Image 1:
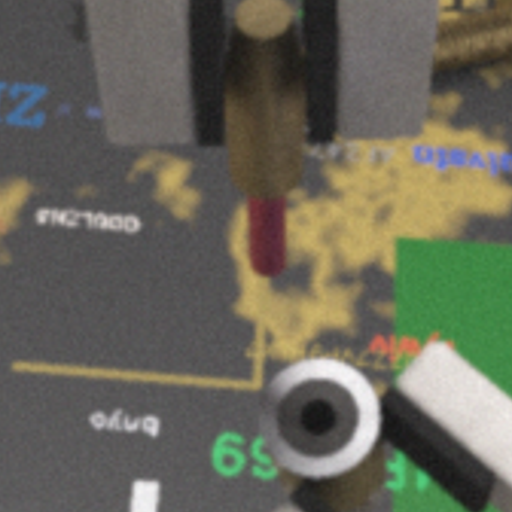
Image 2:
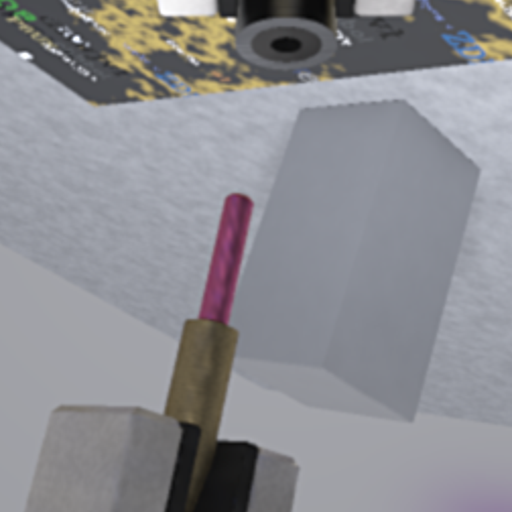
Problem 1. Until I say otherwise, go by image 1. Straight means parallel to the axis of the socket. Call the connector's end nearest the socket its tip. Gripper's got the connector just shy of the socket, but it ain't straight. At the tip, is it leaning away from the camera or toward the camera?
Toward
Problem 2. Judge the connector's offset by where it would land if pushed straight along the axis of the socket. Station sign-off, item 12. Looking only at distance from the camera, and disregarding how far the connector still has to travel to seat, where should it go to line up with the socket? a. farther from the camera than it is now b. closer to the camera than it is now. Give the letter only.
b
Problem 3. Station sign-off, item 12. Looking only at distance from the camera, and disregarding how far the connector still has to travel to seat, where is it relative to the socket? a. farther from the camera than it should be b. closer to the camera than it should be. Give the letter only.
a
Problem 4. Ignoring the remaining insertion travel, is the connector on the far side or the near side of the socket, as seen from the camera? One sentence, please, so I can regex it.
It is on the far side.
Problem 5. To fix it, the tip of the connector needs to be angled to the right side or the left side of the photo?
It needs to be angled to the right side.
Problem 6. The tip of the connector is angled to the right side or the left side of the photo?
It is angled to the left side.
